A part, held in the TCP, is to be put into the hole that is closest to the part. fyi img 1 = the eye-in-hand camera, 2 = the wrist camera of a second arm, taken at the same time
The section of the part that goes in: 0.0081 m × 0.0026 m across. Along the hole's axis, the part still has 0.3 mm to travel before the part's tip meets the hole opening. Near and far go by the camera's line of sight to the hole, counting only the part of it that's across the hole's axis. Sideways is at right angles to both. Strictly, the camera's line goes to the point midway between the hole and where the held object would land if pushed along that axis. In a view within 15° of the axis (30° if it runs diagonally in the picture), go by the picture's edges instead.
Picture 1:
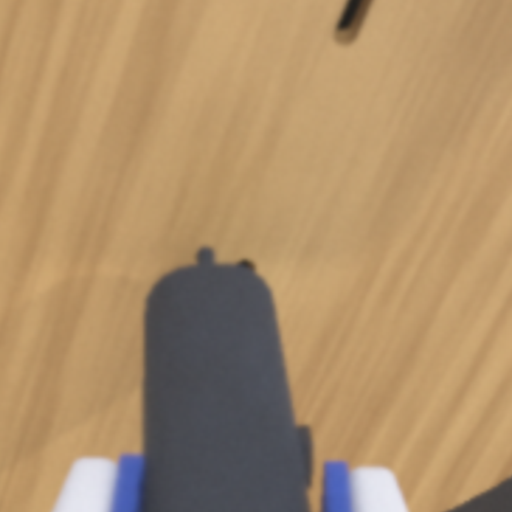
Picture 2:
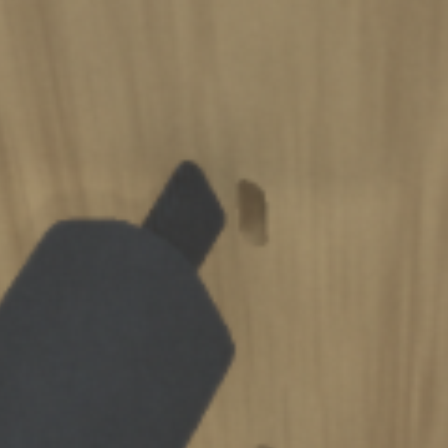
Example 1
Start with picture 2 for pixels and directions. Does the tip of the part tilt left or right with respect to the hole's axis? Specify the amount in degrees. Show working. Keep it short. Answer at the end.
Tip at [203, 192]
20 mm back along its center line: [112, 346]
If it were straight, that would be at [94, 341]
The difference has a component of 17.3 px right
At about 11.63 px/mm, that's 17.3 / 11.63 = 1.5 mm
Its tail end leans asin(1.5 / 20) = 4° that way, so its tip points left
=> 4 degrees left

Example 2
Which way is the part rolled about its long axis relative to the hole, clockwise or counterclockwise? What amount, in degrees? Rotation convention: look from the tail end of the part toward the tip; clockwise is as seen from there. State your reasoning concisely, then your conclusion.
Across its tip, its midline runs from [187, 161] to [219, 223]
Matched to the hole, that would run from [200, 163] to [206, 221]
So it's rolled about 21° counterclockwise
=> 21 degrees counterclockwise

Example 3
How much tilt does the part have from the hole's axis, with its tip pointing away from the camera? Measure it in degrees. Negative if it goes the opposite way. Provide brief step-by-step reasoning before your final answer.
If it were straight, the part would be seen about 54° from end-on
It's seen about 51° from end-on
Its tail end leans 54 - 51 = 3° towards the camera, so its tip points away from the camera
=> 3
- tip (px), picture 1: [206, 270]
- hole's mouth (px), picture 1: [238, 285]
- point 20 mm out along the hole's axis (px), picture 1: [235, 370]
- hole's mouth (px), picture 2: [252, 214]
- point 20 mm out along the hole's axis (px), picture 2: [147, 364]
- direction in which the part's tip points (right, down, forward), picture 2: [0.34, -0.78, 0.52]
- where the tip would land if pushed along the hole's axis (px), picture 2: [205, 190]
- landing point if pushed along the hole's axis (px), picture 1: [206, 269]

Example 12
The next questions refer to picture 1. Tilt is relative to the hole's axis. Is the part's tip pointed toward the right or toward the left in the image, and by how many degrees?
Toward the left, 5°
